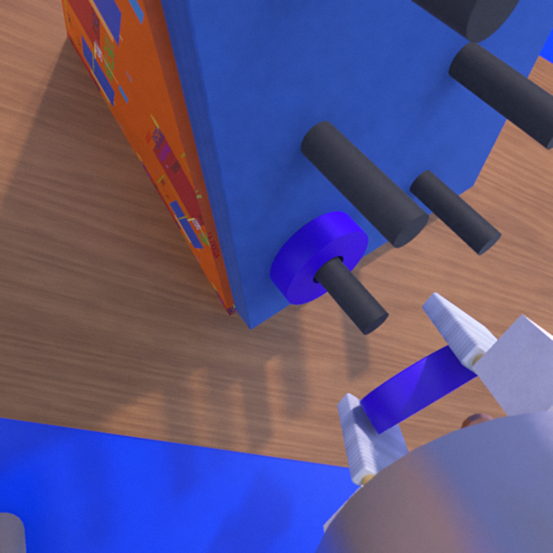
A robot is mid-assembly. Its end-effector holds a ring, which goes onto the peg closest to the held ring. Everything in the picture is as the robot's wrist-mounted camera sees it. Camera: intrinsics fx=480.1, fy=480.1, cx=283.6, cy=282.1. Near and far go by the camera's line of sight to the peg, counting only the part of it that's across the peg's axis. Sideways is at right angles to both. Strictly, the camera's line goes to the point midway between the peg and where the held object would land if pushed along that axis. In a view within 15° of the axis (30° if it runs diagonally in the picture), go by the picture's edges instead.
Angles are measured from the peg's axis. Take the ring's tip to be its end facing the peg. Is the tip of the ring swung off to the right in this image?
Yes.
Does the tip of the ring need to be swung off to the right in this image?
No.
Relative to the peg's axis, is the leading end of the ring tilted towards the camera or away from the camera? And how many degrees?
towards, 2°
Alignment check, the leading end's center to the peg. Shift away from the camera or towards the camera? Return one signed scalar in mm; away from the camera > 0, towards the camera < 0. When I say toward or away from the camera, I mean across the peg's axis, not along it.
8
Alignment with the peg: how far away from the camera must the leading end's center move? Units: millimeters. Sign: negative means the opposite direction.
8
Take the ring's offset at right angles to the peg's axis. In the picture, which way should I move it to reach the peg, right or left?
right
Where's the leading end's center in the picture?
(411, 371)
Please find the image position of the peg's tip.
(376, 324)
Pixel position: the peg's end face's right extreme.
(388, 313)
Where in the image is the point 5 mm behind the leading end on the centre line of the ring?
(421, 387)
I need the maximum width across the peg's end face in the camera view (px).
32 px
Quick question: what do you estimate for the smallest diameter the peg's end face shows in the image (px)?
7 px
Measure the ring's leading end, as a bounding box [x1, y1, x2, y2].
[359, 338, 464, 402]
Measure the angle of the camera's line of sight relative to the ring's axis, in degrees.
86°
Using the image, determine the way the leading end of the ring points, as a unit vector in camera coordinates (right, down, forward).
[-0.48, -0.80, 0.35]
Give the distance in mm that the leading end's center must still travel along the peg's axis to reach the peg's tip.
18 mm
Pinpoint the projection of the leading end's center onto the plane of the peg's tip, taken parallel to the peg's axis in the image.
(368, 322)
